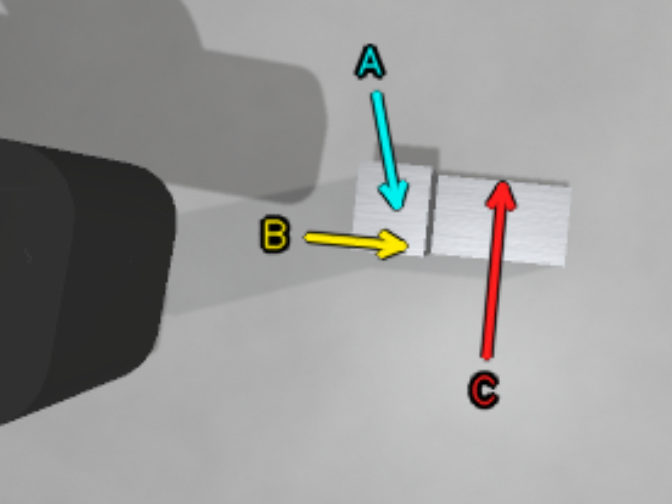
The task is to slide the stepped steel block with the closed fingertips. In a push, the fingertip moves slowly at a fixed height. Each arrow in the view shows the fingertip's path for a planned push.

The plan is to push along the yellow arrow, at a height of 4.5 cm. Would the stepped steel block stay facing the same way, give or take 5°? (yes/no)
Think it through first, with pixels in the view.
The push goes from (308, 237) to (401, 246).
In the view, it goes mostly right.
The center of mass is at (437, 214). Projected to the push's height, it's at (433, 212).
The push's line passes below the center of mass.
Pushing right, below the center of mass, turns it counterclockwise.
Answer: no
